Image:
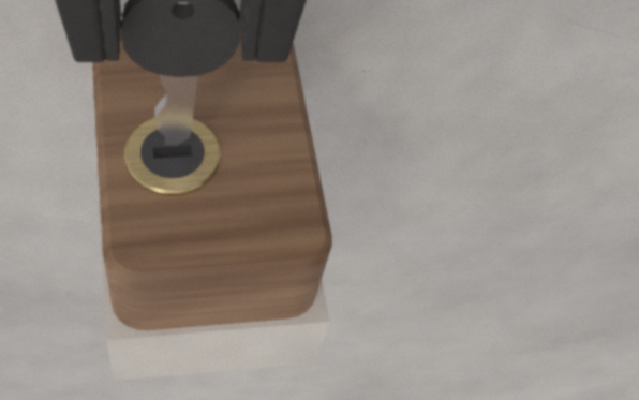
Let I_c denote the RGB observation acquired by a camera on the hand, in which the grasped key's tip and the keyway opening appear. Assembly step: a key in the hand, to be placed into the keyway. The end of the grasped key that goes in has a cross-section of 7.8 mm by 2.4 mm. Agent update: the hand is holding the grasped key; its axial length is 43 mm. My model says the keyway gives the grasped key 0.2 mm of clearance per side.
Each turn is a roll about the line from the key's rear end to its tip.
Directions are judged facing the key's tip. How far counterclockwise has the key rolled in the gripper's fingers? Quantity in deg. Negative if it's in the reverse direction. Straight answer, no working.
0
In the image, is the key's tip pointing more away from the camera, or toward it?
away
